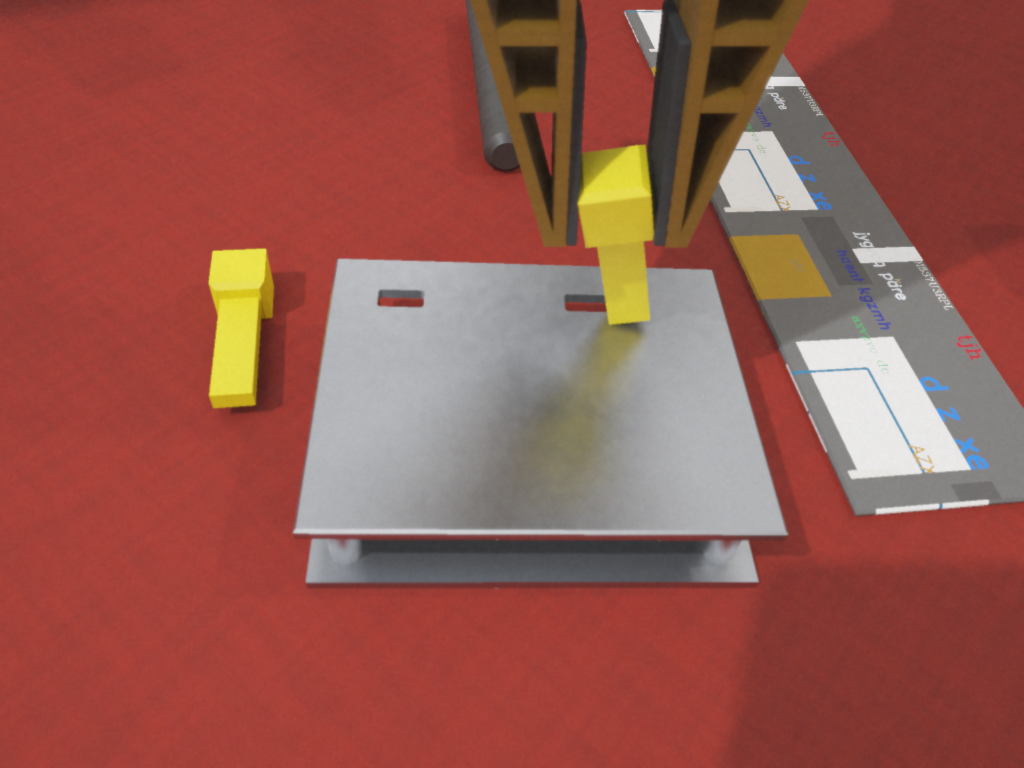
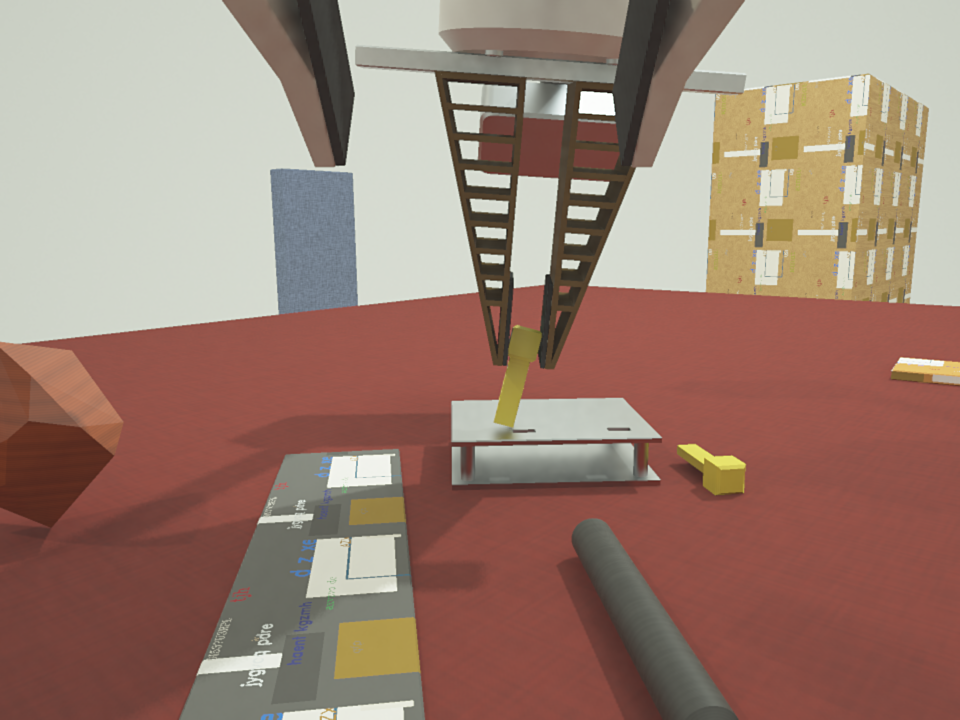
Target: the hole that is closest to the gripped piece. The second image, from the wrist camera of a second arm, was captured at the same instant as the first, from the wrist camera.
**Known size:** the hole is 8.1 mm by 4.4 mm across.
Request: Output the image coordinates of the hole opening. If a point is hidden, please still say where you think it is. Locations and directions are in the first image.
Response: (586, 303)
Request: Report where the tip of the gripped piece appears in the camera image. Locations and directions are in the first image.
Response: (628, 314)
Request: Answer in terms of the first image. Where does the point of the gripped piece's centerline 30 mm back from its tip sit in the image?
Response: (614, 193)
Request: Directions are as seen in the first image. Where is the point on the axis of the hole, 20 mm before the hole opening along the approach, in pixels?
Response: (603, 213)
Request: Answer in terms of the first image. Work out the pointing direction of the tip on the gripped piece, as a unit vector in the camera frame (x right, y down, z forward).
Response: [0.18, 0.52, 0.83]
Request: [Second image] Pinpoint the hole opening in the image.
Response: (524, 431)
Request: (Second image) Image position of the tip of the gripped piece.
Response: (503, 424)
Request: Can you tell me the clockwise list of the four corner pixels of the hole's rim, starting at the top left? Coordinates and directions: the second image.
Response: (511, 429), (535, 429), (536, 432), (512, 433)
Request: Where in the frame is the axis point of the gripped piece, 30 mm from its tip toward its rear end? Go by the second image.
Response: (524, 341)
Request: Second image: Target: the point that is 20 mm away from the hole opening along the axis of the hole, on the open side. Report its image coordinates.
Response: (524, 374)
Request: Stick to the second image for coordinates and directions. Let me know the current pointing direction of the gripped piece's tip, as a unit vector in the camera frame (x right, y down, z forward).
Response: [-0.24, 0.97, 0.03]
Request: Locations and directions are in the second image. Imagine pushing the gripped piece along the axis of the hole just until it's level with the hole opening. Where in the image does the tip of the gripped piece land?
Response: (503, 428)
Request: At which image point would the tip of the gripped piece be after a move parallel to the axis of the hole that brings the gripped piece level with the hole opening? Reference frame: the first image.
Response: (627, 319)
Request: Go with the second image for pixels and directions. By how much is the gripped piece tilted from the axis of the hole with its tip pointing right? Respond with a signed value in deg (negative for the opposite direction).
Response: -14
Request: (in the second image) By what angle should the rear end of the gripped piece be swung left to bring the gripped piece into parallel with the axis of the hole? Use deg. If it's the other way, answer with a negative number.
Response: 14
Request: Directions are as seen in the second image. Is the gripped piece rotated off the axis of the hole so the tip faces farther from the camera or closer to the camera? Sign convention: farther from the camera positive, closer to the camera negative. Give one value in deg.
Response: -10
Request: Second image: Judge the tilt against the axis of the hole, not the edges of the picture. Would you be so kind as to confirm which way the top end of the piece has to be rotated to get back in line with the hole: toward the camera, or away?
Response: Toward
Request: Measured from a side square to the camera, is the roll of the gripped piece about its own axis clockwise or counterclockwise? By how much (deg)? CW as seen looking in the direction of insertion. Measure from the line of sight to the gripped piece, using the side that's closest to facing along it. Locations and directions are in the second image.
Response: counterclockwise, 4°
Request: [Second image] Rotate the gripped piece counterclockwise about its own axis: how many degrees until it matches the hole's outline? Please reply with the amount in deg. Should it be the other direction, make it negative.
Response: 3
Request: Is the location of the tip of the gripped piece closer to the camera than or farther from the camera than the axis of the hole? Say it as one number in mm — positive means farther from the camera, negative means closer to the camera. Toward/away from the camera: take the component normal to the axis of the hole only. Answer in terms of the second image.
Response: 3.3
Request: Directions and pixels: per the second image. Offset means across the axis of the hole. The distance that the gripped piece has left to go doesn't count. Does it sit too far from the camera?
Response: Yes.
